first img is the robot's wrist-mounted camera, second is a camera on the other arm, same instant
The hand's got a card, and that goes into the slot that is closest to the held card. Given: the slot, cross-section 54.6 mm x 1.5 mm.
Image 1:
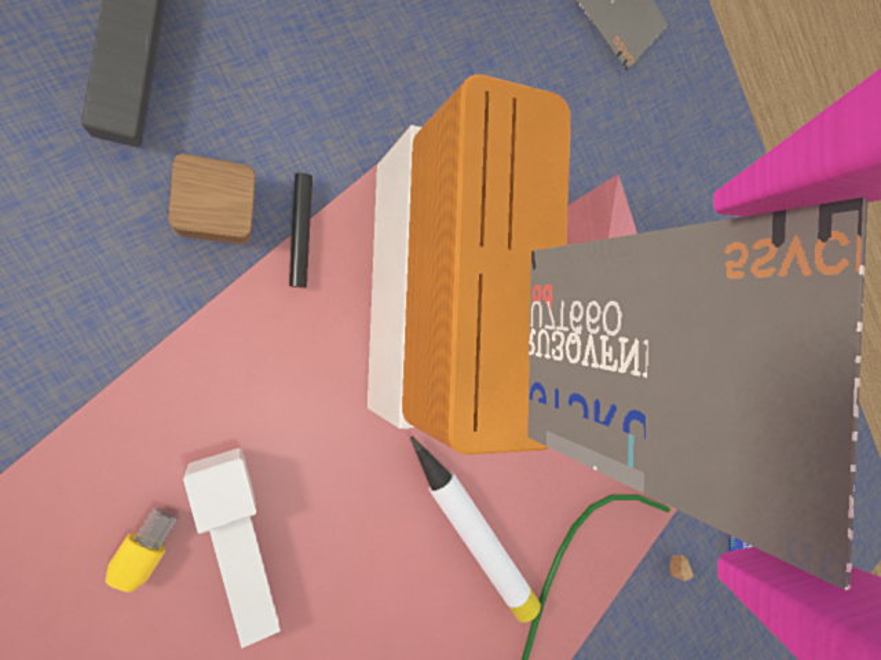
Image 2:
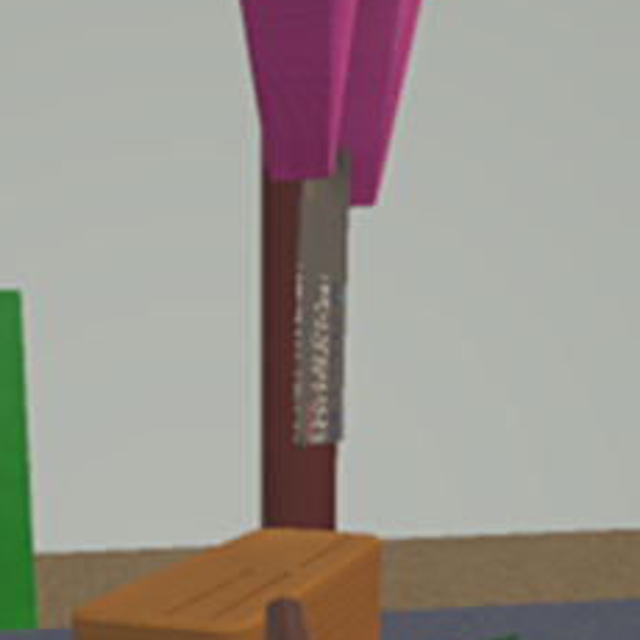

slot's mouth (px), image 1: x=478, y=352
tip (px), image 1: x=530, y=344
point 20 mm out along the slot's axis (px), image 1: x=505, y=355
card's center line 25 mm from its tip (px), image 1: x=583, y=353
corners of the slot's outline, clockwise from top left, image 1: x=478, y=276, x=482, y=276, x=477, y=429, x=473, y=429
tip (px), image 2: x=320, y=443
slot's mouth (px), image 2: x=327, y=549
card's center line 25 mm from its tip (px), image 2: x=322, y=356
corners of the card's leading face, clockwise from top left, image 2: x=295, y=445, x=339, y=441, x=341, y=441, x=299, y=446
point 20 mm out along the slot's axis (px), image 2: x=328, y=483
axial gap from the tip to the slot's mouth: 32.2 mm
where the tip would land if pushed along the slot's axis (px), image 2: x=319, y=551
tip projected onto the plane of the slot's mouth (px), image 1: x=482, y=341

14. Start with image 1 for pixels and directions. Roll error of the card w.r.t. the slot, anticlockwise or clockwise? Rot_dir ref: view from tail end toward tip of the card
anticlockwise

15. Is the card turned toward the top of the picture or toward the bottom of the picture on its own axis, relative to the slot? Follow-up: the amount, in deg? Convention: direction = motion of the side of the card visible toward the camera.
3° down

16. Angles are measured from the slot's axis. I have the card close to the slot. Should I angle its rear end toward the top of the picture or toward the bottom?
Top

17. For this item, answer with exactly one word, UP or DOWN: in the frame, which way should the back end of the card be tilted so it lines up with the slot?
UP

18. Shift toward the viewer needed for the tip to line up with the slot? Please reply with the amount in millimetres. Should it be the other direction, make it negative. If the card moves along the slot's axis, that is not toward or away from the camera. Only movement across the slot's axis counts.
1.3

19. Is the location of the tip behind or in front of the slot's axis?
behind

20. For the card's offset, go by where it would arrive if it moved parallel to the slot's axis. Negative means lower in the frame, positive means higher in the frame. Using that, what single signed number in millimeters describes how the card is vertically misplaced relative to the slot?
+3.8 mm

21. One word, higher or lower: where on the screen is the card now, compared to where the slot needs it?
higher

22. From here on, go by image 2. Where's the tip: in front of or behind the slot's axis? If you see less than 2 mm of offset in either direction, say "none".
in front

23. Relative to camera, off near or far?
Near
